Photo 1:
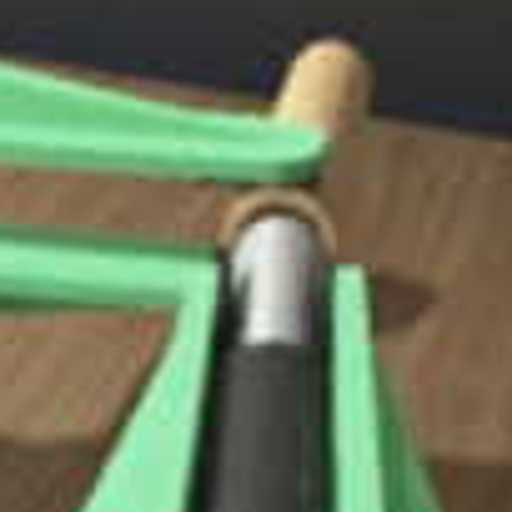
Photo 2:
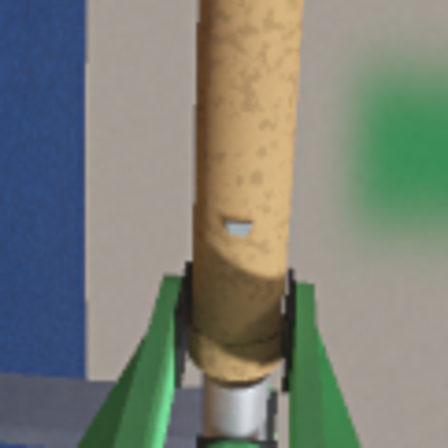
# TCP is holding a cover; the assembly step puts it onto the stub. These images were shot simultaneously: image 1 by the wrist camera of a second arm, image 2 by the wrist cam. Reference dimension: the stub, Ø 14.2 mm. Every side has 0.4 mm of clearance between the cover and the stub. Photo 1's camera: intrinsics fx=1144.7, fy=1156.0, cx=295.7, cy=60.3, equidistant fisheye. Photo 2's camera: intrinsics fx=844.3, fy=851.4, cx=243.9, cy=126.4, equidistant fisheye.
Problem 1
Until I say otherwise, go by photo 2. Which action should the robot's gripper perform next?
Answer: Tilt the cover's back end 7° nearer to the camera, pivoting on its leading end. Then slide it straight on.
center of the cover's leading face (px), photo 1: x=280, y=244
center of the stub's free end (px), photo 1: x=280, y=255
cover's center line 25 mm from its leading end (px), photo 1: x=301, y=180
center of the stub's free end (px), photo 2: x=236, y=366
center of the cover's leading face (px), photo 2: x=235, y=352
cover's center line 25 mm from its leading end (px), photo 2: x=240, y=247
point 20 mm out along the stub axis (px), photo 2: x=239, y=292
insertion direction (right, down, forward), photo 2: [-0.04, 0.89, 0.46]
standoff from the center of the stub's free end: 4.0 mm
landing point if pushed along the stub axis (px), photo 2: x=235, y=366
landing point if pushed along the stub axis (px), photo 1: x=280, y=256
